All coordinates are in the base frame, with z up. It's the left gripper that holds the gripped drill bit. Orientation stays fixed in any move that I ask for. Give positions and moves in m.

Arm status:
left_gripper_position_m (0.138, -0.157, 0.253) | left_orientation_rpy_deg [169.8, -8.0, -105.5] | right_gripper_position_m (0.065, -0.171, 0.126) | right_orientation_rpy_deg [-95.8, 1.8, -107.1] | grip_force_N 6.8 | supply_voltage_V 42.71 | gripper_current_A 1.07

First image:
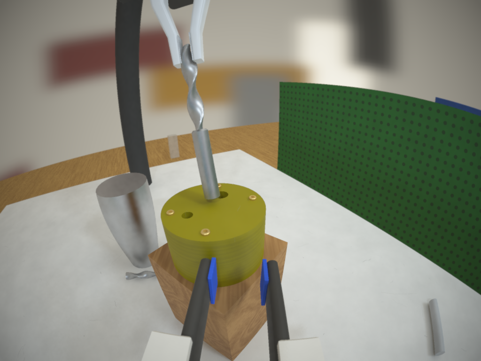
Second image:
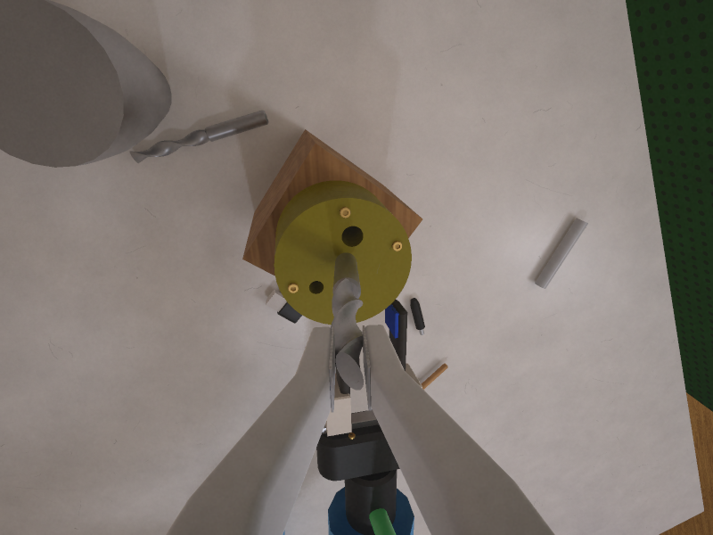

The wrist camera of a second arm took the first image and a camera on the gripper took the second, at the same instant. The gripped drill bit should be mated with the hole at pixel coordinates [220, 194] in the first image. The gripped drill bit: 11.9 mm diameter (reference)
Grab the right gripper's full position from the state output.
(0.065, -0.171, 0.126)
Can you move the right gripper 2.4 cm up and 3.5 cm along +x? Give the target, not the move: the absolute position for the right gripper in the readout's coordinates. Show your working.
Now at (0.065, -0.171, 0.126)
Move by (0.035, 0.000, 0.024)
x: 0.065 + 0.035 = 0.100
y: -0.171 + 0.000 = -0.171
z: 0.126 + 0.024 = 0.150
Answer: (0.100, -0.171, 0.150)
